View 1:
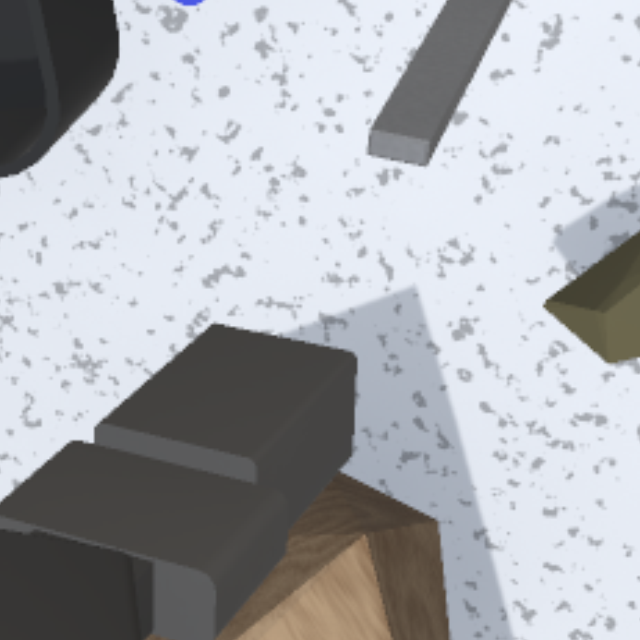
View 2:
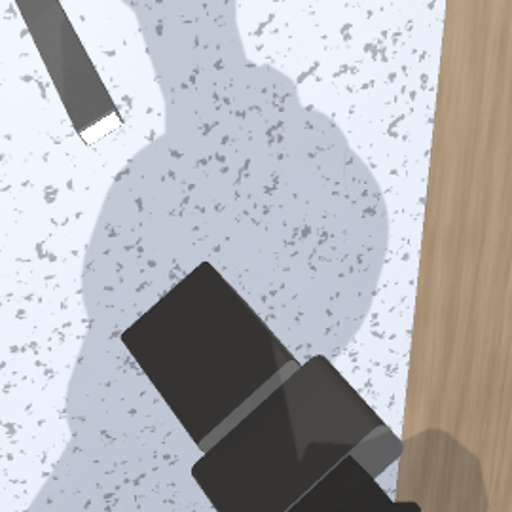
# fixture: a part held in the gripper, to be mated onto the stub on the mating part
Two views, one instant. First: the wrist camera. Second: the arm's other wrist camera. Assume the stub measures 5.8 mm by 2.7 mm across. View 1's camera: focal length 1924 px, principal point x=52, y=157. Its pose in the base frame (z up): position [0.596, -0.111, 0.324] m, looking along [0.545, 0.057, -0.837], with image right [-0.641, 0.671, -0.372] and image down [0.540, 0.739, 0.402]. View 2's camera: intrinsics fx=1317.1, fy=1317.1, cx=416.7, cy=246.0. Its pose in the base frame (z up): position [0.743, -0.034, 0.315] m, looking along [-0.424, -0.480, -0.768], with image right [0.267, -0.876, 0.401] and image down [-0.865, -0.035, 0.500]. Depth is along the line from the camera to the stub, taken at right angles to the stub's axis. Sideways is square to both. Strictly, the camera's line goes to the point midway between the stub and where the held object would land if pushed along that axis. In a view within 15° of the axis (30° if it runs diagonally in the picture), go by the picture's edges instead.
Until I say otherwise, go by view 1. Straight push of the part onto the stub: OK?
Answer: Not yet. Tilt the part's tail end 9° right and 3° farther from the camera, pivoting on its leading end. Roll it 6° clockwise, as seen from its tail end. Move the part 1.1 mm left. Then guide it straight on.
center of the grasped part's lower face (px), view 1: x=281, y=389
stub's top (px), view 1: x=397, y=149
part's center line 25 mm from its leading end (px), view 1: x=130, y=542
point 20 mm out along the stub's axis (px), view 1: x=345, y=243
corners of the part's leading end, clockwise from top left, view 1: x=210, y=320, x=359, y=350, x=354, y=458, x=208, y=424
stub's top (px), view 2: x=101, y=128
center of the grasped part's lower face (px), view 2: x=183, y=318
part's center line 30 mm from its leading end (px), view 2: x=326, y=498
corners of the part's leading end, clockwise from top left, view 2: x=116, y=335, x=204, y=257, x=247, y=303, x=163, y=378
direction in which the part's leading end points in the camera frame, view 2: [-0.54, -0.49, 0.69]
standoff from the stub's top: 44.0 mm
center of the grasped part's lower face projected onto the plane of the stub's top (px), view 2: x=93, y=133
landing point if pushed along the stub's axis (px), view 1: x=410, y=151
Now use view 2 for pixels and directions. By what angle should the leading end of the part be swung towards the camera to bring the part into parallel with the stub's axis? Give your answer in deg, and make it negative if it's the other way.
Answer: -4
